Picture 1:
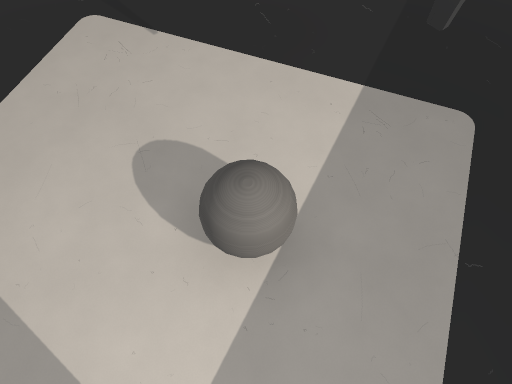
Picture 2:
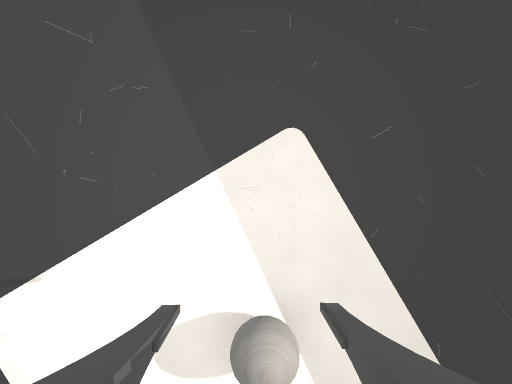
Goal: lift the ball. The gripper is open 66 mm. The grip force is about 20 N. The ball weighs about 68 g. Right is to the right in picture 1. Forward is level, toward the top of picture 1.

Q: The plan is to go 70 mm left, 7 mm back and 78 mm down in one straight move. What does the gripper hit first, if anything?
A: Nothing
